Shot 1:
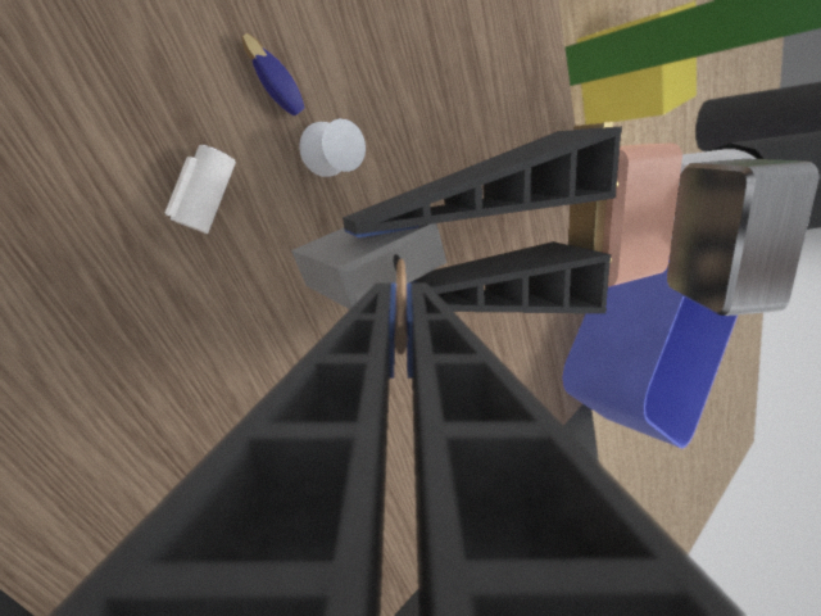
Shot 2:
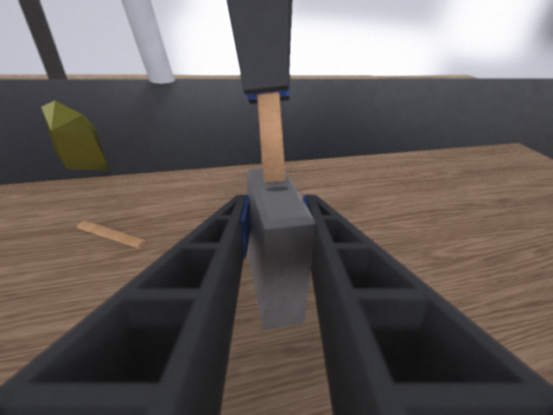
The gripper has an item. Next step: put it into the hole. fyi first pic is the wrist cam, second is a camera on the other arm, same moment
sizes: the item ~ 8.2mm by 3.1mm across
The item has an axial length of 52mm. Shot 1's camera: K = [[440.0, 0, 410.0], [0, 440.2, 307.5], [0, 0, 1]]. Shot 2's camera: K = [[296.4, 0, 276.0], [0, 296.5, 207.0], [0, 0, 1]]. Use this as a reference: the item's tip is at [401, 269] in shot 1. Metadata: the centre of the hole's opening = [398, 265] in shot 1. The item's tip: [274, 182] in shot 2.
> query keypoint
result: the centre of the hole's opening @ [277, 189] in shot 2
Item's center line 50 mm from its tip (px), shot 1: [400, 336]
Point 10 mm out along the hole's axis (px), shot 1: [413, 269]
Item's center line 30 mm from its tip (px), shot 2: [268, 101]
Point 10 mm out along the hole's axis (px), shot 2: [278, 164]
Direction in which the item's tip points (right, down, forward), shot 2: [0.07, 1.00, -0.01]
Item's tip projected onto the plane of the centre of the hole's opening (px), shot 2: [274, 188]
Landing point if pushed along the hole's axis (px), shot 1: [397, 268]
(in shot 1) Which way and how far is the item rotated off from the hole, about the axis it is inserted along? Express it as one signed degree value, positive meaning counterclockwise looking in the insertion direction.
-16.8°
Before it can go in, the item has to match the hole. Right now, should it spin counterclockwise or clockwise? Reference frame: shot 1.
counterclockwise
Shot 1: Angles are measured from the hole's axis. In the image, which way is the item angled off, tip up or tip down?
Tip up
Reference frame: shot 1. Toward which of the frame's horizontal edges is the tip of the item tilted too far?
Toward the top edge
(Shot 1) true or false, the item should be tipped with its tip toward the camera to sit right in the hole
true
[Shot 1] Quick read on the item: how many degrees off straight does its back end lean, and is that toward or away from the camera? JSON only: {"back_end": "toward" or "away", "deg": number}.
{"back_end": "toward", "deg": 27.2}
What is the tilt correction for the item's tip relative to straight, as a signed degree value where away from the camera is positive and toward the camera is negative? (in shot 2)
+32.1°
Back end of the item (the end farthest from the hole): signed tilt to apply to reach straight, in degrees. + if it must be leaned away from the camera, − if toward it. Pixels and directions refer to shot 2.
-32.1°
